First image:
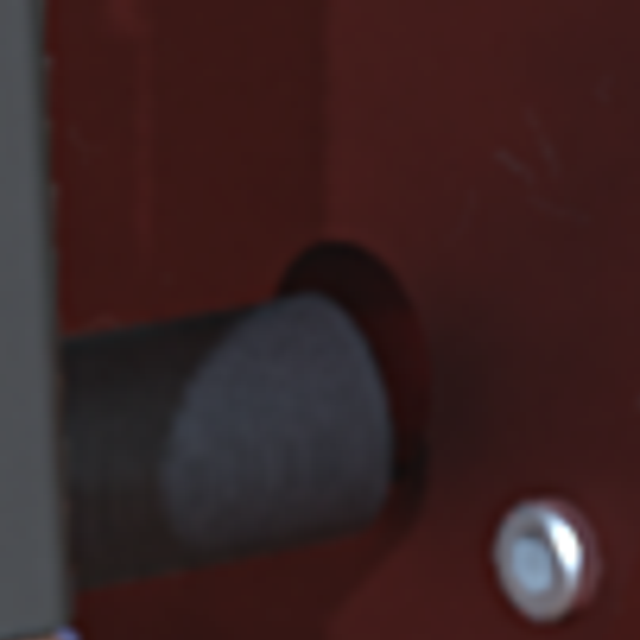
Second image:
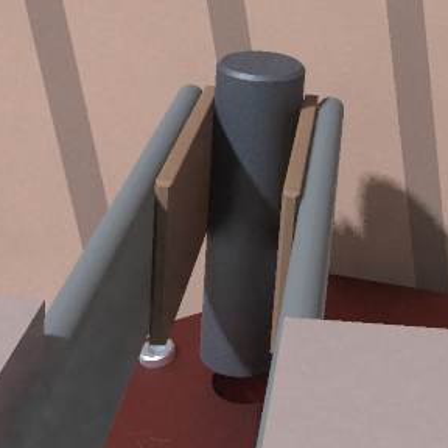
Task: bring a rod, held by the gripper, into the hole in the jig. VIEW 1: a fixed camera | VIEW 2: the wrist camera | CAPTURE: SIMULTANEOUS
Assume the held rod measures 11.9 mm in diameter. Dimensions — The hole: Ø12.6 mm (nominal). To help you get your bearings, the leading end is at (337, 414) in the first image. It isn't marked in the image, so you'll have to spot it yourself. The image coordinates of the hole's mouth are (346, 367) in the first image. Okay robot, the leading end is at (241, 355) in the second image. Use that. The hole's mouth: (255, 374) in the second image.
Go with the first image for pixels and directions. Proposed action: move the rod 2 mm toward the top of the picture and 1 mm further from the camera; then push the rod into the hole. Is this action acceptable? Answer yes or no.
No. Tilt the rod's rear end 10° nearer to the camera, pivoting on its leading end. Then make that move, and guide it straight in.
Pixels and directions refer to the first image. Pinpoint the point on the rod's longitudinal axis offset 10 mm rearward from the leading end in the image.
(152, 448)
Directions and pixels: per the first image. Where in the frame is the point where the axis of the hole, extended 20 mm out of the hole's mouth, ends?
(11, 421)
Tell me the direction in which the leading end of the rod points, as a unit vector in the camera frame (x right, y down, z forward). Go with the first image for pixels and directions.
[0.92, -0.14, 0.35]
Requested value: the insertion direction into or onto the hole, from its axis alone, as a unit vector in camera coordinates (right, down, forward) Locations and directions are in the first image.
[0.85, -0.10, 0.51]
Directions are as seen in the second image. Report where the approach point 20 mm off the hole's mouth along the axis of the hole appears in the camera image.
(239, 255)
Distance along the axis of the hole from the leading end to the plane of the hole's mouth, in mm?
2 mm
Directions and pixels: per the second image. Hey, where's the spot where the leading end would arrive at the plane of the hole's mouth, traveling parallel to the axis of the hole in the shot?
(242, 368)
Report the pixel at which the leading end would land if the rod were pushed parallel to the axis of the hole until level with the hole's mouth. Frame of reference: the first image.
(372, 408)
